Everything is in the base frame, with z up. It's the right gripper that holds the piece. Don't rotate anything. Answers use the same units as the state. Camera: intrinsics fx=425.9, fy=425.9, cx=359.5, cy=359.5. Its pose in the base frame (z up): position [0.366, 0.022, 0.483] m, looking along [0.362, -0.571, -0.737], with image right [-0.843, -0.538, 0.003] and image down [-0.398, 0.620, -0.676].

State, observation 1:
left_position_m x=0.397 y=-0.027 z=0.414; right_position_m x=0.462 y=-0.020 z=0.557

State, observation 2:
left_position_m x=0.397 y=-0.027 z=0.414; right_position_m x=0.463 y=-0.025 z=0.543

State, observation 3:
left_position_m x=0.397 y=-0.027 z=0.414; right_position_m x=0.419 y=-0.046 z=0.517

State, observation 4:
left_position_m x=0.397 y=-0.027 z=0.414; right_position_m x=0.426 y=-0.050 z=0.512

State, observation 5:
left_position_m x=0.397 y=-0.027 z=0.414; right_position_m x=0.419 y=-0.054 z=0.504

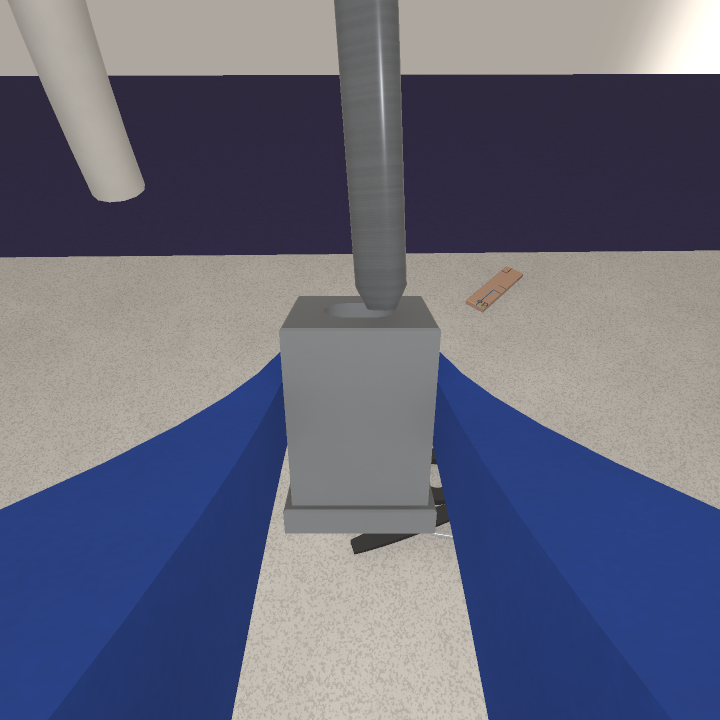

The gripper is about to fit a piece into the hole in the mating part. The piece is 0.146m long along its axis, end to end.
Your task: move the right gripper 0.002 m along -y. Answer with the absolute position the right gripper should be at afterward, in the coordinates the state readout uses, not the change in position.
x=0.419 y=-0.056 z=0.504
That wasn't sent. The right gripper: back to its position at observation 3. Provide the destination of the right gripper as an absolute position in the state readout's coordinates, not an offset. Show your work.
Now at x=0.419 y=-0.054 z=0.504
Move by x=0.000 y=0.008 z=0.013
x: 0.419 + 0.000 = 0.419
y: -0.054 + 0.008 = -0.046
z: 0.504 + 0.013 = 0.517
So: x=0.419 y=-0.046 z=0.517
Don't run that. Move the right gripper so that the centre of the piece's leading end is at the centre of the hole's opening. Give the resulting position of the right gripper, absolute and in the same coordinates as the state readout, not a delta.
x=0.424 y=-0.055 z=0.501
